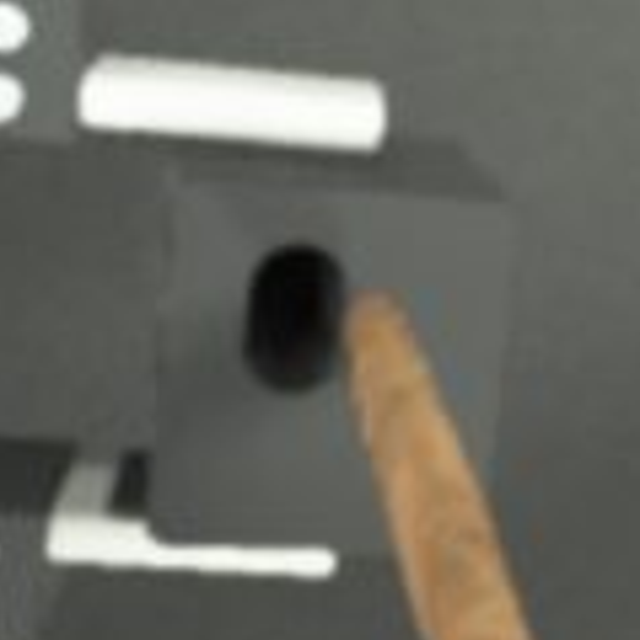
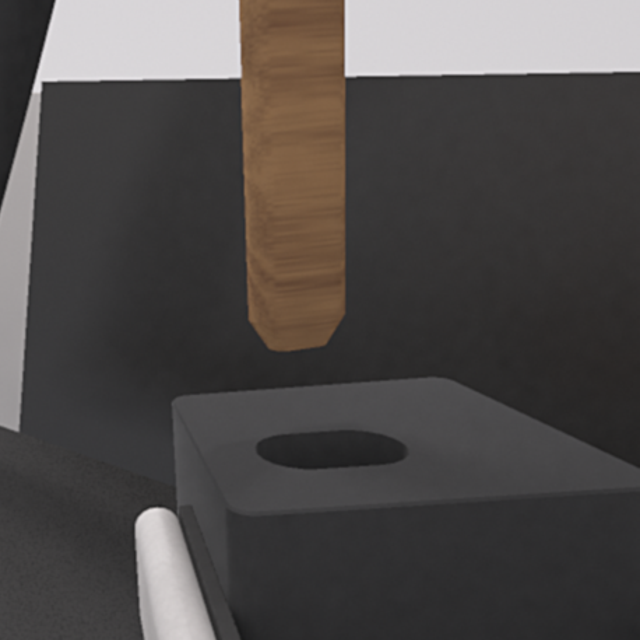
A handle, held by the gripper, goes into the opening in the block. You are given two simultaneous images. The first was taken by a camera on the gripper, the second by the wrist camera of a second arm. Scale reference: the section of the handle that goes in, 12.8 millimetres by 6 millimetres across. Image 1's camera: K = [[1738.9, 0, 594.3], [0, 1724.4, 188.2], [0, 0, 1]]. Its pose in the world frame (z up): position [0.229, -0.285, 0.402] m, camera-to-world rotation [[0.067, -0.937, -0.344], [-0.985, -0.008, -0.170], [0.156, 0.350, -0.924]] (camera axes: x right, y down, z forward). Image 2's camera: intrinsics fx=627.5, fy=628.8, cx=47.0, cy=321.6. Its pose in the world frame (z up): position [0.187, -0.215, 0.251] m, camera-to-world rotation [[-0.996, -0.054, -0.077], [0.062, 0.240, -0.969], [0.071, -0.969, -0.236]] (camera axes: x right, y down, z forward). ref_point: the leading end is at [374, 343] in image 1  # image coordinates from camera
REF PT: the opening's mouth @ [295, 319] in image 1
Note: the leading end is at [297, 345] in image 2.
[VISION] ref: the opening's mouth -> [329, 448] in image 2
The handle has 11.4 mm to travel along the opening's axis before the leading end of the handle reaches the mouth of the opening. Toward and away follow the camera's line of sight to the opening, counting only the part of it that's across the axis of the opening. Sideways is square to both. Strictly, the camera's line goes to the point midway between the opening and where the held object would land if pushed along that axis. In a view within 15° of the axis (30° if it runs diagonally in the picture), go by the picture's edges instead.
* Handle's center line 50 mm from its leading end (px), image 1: [434, 517]
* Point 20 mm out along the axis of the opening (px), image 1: [306, 373]
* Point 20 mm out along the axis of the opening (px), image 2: [329, 288]
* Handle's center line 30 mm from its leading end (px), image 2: [293, 109]
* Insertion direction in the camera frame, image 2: [0.09, 0.98, 0.19]
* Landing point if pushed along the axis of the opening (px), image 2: [298, 427]
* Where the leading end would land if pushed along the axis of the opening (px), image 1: [364, 314]
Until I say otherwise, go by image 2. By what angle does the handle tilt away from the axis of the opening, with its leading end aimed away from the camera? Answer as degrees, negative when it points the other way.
0
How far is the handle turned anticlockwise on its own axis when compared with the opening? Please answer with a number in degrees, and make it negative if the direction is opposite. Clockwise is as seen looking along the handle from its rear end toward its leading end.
12
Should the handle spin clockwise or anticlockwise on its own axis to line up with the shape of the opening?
Clockwise
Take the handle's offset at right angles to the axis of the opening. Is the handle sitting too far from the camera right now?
Yes
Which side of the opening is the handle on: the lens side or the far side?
the far side
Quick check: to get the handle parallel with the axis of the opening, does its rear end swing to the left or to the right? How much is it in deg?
0°
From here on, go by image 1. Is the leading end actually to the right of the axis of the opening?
Yes
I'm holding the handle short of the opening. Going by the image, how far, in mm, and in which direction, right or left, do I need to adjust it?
8 mm, left
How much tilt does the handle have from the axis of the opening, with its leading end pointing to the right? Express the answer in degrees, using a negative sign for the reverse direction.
0
